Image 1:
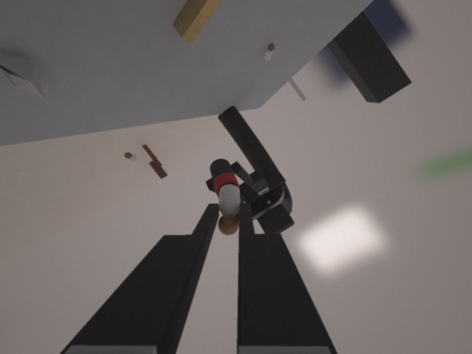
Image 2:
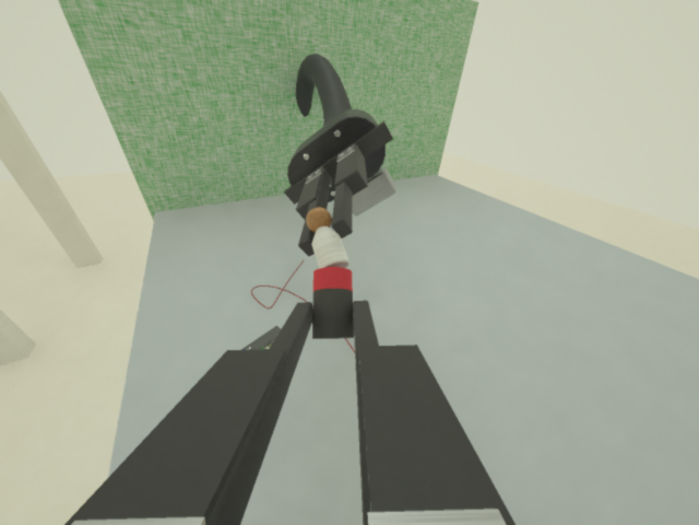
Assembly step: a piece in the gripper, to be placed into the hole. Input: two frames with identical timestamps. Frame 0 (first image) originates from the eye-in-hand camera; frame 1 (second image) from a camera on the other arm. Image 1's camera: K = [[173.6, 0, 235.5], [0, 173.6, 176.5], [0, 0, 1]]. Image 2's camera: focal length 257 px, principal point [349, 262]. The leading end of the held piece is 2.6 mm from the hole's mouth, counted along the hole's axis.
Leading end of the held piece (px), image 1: [229, 190]
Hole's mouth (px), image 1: [228, 189]
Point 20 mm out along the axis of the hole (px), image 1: [234, 207]
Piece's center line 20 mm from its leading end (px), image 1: [229, 211]
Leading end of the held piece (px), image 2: [335, 268]
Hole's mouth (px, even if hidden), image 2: [332, 272]
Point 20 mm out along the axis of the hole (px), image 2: [332, 237]
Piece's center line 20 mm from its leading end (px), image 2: [324, 235]
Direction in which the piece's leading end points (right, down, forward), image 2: [0.32, 0.90, -0.31]
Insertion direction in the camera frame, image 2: [0.03, 0.95, -0.31]
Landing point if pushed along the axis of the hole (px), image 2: [335, 272]
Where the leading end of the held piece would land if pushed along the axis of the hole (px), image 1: [229, 188]
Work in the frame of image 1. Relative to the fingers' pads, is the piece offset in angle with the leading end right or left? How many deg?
0 degrees
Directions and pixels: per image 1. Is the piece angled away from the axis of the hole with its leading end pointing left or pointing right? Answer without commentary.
Right
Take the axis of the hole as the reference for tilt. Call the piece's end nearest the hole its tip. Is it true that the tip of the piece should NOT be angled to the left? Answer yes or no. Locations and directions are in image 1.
no
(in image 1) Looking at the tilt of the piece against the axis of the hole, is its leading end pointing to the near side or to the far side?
Near side
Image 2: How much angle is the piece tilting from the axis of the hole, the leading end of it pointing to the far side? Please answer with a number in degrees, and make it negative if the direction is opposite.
-2
